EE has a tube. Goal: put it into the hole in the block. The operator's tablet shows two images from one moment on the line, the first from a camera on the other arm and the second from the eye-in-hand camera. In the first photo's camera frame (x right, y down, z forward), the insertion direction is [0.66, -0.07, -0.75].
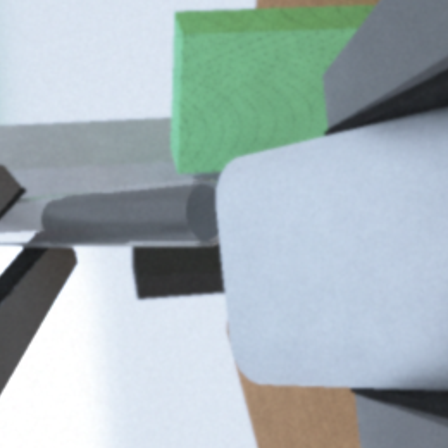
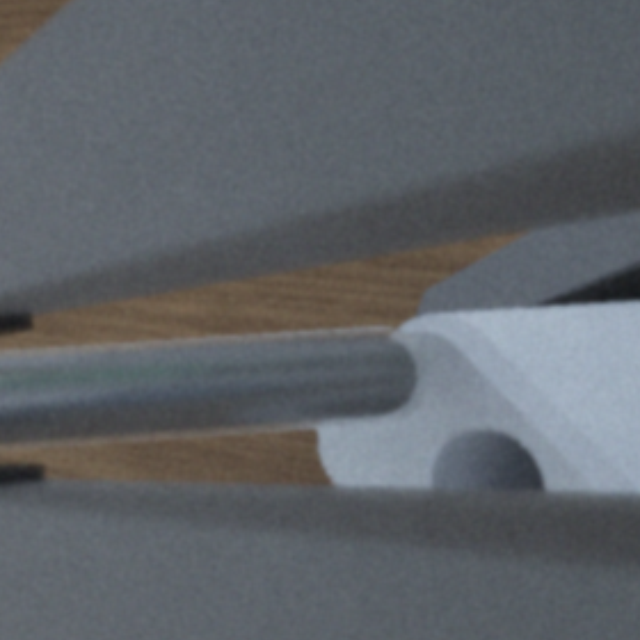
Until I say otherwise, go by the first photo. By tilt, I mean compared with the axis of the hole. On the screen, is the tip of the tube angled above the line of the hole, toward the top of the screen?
No
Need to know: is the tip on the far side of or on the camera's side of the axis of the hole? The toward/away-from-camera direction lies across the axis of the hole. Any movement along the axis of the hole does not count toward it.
camera's side
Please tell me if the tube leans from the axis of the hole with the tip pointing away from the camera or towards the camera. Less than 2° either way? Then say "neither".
towards
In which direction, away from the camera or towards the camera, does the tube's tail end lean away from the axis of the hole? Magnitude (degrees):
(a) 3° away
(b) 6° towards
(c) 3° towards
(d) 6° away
d
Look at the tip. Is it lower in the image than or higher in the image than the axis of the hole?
higher
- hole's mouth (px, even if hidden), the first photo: (264, 287)
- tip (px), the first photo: (210, 212)
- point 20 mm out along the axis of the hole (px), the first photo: (171, 294)
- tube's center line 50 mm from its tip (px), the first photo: (45, 221)
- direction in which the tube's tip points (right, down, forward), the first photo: [0.59, 0.03, -0.80]
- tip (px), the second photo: (393, 374)
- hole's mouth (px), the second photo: (481, 485)
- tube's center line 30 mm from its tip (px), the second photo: (107, 393)
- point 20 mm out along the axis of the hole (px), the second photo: (309, 503)
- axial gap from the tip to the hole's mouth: 4.8 mm
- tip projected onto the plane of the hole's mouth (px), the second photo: (433, 371)
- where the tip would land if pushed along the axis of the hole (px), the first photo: (234, 207)
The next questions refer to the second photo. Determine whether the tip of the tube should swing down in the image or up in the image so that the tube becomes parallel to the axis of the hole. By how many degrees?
up, 1°
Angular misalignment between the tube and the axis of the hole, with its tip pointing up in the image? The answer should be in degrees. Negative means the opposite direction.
-1
